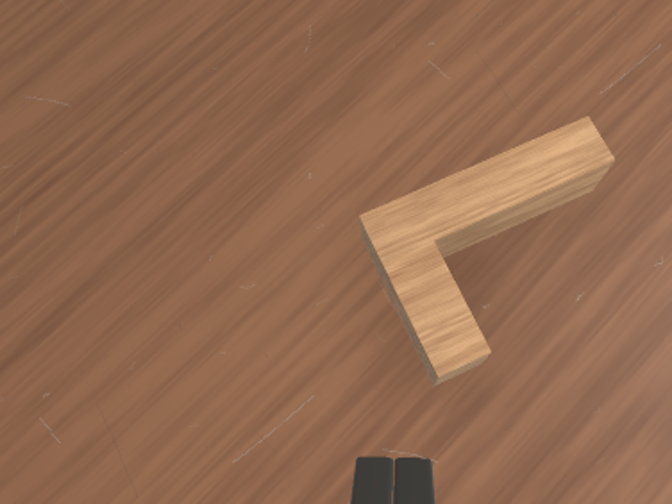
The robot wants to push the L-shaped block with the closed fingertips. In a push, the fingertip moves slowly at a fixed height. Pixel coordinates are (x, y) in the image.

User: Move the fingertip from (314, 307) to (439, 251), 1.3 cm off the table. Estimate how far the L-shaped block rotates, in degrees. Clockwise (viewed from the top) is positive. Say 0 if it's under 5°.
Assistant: 0
